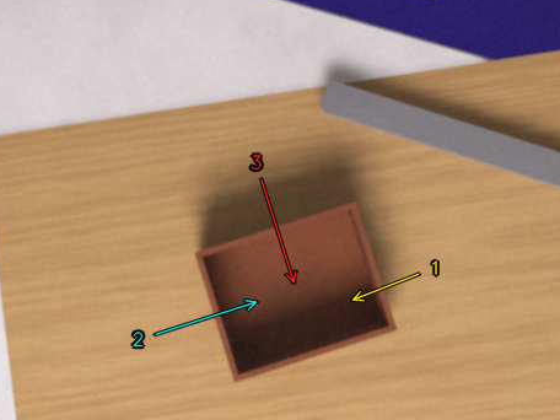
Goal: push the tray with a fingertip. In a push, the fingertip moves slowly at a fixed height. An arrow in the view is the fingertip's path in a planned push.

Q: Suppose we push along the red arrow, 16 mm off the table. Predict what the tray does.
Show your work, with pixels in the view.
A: The push goes from (261, 179) to (293, 282).
In the view, it goes mostly down.
The center of mass is at (294, 288).
The push's line passes through the center of mass.
Pushing down, through the center of mass, slides it with almost no turn.
Answer: It slides along with almost no turn.
